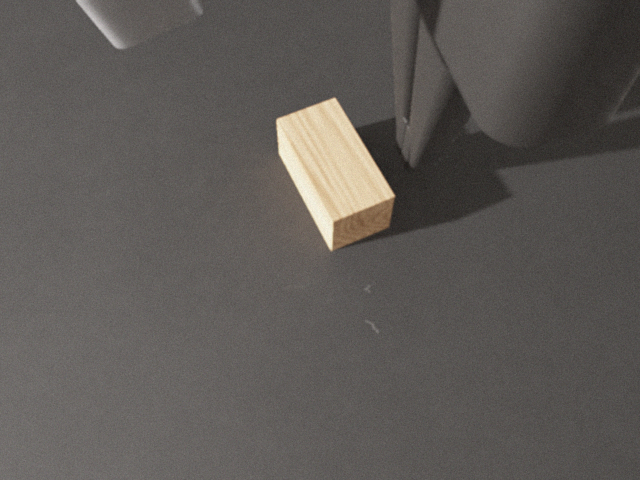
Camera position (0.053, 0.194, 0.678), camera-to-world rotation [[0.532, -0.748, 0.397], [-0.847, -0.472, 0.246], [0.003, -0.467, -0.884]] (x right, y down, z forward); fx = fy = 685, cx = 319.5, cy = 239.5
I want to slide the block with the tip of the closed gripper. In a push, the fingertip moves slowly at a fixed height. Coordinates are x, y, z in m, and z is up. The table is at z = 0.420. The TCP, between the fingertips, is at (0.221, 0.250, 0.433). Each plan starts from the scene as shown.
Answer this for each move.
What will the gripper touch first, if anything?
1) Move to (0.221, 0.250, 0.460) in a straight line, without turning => Nothing
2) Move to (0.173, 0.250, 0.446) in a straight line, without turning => The block
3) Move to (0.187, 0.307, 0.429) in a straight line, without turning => The block
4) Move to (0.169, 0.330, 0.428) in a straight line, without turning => The block
